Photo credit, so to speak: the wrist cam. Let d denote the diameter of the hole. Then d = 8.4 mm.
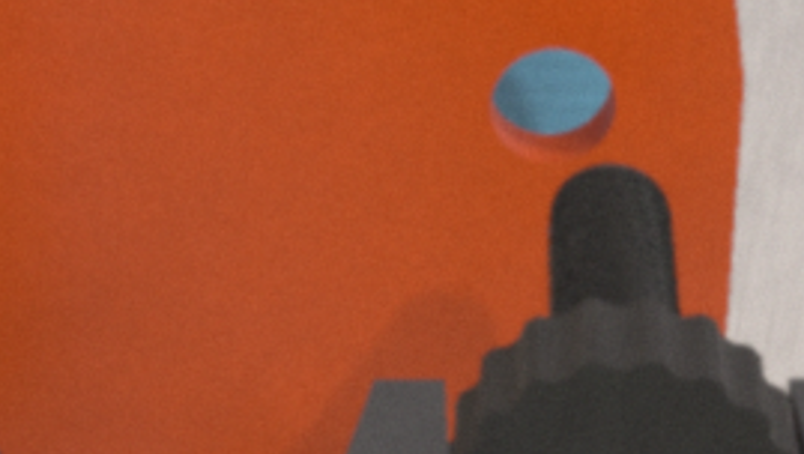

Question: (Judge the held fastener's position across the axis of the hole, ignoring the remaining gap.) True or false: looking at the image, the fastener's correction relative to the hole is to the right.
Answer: False
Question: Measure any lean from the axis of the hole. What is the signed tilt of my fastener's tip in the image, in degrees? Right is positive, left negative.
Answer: 3°
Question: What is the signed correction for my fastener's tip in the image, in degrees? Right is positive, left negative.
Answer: -3°
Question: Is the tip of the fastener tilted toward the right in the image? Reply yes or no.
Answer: yes
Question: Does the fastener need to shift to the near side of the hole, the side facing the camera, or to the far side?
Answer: near
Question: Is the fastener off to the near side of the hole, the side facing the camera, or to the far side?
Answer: far
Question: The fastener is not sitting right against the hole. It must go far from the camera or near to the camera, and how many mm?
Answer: Near to the camera, by 2.5 mm.
